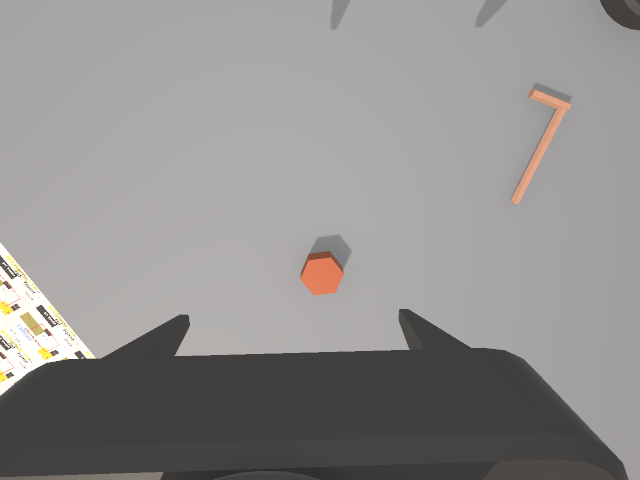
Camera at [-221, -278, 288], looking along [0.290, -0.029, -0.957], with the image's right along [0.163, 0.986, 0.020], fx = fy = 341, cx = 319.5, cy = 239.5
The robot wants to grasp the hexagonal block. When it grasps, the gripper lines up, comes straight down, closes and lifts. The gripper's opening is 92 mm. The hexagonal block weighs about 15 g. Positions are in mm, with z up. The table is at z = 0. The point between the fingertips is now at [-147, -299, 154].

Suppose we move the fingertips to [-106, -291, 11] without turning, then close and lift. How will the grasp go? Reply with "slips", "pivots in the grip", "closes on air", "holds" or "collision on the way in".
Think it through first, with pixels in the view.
Open fingertips: [268, 274] and [373, 272]
Their height above the table: 11 mm
Way in: clear.
The fingers overlap it by 6 mm from their tips.
Width at the pads: 36 mm
Once gripped, the pads press on it head-on.
Weight: about 15 g
Center of mass: [321, 272], 1 mm horizontally from the middle of where it's gripped
The pads can hold that.
Answer: holds

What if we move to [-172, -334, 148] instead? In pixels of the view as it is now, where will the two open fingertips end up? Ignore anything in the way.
[101, 275] and [312, 270]

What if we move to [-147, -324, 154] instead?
[135, 328] and [344, 322]

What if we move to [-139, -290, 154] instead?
[215, 332] and [421, 326]

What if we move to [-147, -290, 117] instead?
[230, 281] and [399, 277]
